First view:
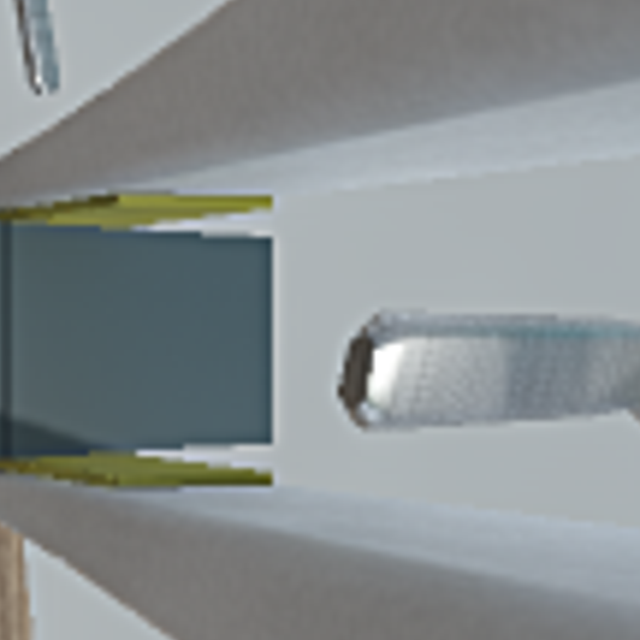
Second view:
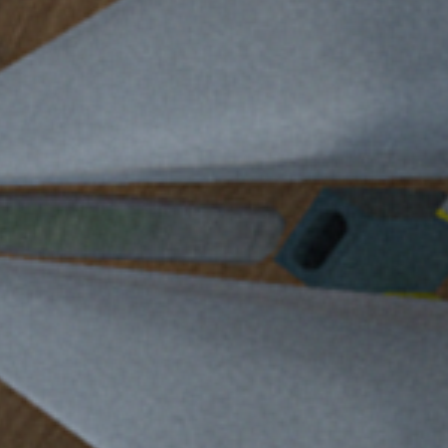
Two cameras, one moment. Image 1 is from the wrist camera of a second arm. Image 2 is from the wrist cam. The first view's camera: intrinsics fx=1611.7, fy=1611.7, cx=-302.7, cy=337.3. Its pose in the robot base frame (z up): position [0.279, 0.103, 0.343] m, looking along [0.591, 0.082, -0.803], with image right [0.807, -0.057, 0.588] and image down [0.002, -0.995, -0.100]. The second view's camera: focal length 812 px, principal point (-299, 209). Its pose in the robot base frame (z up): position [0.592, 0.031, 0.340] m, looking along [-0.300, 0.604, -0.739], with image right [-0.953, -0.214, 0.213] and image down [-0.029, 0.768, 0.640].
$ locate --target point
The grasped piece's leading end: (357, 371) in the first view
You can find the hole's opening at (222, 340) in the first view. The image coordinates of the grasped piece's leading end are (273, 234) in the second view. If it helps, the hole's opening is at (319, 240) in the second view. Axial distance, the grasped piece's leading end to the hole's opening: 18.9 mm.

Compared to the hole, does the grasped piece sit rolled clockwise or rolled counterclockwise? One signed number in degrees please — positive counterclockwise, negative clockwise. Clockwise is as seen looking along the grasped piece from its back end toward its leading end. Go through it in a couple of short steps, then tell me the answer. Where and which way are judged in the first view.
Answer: Across its leading end, its midline runs from (349, 407) to (365, 336)
Matched to the hole, that would run from (357, 408) to (357, 335)
So it's rolled about 14° counterclockwise
So: 14
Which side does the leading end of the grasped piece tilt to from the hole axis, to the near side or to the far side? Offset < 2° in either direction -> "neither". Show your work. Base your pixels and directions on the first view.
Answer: Leading end at (357, 371)
50 mm back along its center line: (576, 367)
If it were straight, that would be at (597, 366)
The difference has a component of 20.8 px to the far side
At about 8.37 px/mm, that's 20.8 / 8.37 = 2.5 mm
Its back end leans asin(2.5 / 50) = 3° that way, so its leading end points to the near side
So: Near side
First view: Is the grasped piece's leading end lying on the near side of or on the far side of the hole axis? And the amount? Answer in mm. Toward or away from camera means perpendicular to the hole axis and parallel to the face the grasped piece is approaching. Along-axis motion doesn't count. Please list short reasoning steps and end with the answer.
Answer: The first view: leading end at (357, 371), hole at (222, 340)
The second view: leading end at (273, 234), hole at (319, 240)
Let g be the gap along the axis, d the offset away from the first view's camera, and s the offset downward in the first view
s ≈ 3.4 mm
In the first view it looks 13.4 mm out along the axis: 0.6 g - 0.8 d + 0.01 s = 13.4
In the second view it looks 7.3 mm out along the axis: 0.56 g + 0.66 d - 0.5 s = 7.3
Solving: g = 19.0 mm, d = -2.5 mm
So: 2.5 mm to the near side
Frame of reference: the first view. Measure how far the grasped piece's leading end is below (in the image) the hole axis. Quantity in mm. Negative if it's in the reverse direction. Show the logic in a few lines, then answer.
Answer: Leading end at (357, 371), hole at (222, 340)
Gap along the axis ≈ 18.9 mm
Pushed straight in, it lands at (243, 374)
Its miss has a component of 34.4 px toward the bottom of the picture
Scale that way ≈ 10.21 px/mm
Offset = 34.4 / 10.21 = 3.4 mm
So: 3.4
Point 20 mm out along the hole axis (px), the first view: (342, 339)
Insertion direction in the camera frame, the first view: [-0.82, 0.00, -0.57]
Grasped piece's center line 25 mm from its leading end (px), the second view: (173, 229)
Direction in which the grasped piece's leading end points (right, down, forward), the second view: [0.96, 0.04, 0.28]
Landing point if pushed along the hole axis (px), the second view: (339, 234)
